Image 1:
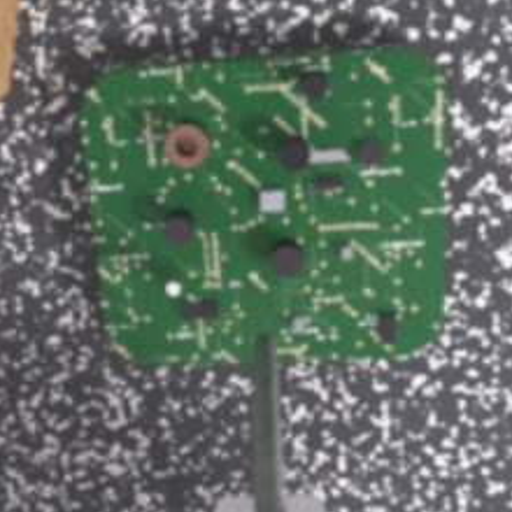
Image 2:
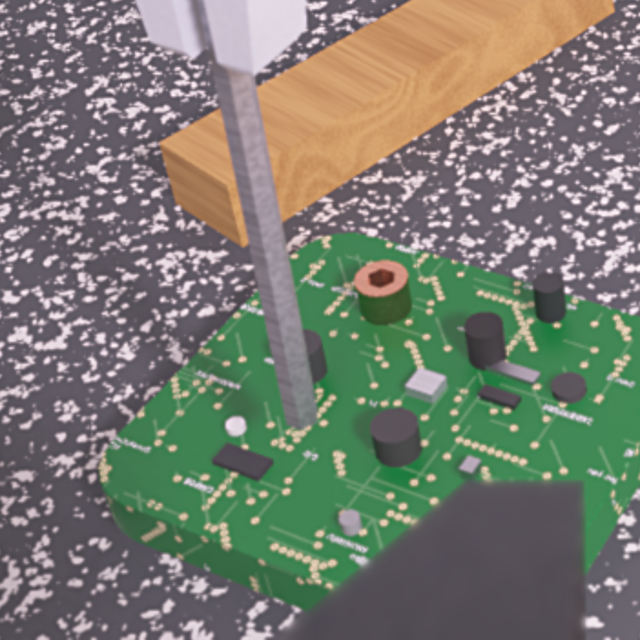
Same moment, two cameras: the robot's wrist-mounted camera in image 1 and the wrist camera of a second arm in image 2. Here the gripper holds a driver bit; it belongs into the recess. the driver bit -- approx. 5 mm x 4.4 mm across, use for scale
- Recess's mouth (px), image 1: (186, 146)
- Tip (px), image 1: (264, 341)
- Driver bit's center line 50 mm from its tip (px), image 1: (268, 464)
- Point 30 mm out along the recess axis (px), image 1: (170, 182)
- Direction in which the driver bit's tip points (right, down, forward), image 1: [0.08, -0.37, 0.92]
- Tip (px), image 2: (302, 419)
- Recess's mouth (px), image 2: (381, 278)
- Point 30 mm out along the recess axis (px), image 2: (356, 141)
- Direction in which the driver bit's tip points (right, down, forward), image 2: [0.00, 0.77, 0.64]
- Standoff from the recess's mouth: 0.0111 m
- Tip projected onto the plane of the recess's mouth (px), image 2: (314, 468)
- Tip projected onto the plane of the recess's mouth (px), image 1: (266, 321)

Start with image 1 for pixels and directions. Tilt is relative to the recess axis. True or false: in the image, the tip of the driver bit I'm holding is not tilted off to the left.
False

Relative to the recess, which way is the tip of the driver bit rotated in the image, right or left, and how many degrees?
Left, 2.2 degrees

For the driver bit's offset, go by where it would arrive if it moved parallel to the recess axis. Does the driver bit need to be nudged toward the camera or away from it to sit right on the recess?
Toward it

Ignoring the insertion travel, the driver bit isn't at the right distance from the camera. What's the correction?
Bring it closer to the camera.

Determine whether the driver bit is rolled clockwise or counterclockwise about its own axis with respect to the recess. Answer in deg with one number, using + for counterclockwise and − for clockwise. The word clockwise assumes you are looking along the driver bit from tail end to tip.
0.0

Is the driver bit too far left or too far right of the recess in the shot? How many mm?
Right, 24.8 mm

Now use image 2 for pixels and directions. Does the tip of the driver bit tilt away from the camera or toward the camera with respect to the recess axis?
Away

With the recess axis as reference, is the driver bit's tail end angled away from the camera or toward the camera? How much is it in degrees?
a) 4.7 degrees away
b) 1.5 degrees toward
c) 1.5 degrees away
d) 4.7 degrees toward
b
